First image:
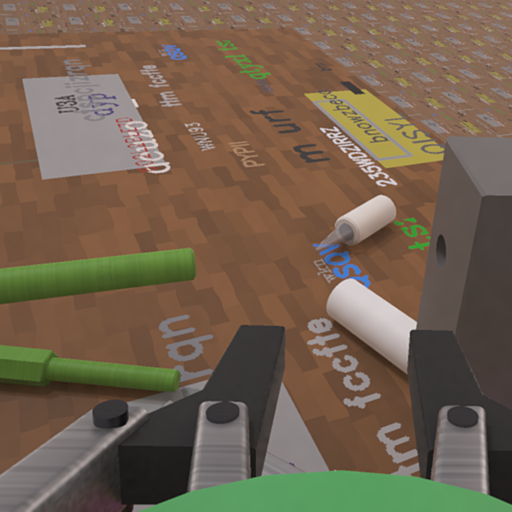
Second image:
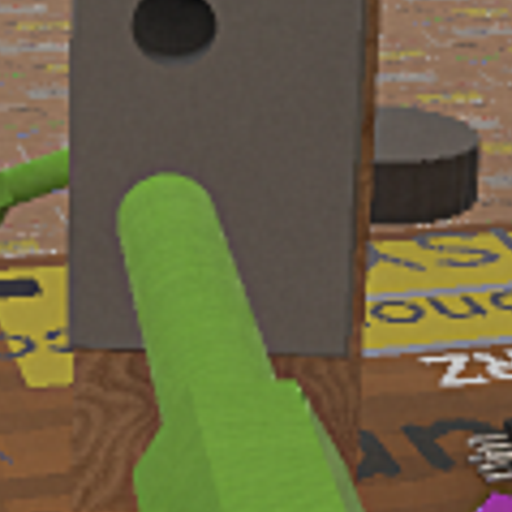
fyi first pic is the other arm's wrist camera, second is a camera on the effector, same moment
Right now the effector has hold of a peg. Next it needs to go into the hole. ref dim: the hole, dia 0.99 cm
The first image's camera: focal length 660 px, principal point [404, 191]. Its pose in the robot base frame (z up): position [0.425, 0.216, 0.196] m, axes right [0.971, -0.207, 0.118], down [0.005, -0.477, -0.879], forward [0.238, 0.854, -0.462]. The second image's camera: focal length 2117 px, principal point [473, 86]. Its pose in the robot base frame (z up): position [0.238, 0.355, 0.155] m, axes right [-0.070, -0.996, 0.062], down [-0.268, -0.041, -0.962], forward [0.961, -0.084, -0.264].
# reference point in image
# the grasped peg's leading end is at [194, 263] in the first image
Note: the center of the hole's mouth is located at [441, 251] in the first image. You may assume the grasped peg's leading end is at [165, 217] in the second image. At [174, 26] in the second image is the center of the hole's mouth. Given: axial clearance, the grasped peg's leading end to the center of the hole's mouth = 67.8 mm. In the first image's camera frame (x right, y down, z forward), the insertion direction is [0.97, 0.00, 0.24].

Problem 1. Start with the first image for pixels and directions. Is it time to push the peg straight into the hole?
No. Tilt the peg's rear end 6° up in the image and 8° away from the camera, pivoting on its tip. Move the peg 2 mm up in the image and 3 mm away from the camera. Then push it straight in.
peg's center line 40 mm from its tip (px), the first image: [18, 284]
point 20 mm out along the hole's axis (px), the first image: [373, 252]
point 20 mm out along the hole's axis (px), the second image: [162, 71]
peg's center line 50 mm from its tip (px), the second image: [242, 478]
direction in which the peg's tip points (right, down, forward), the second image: [-0.24, -0.28, 0.93]
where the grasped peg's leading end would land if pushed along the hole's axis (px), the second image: [206, 27]
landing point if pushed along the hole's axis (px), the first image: [444, 258]
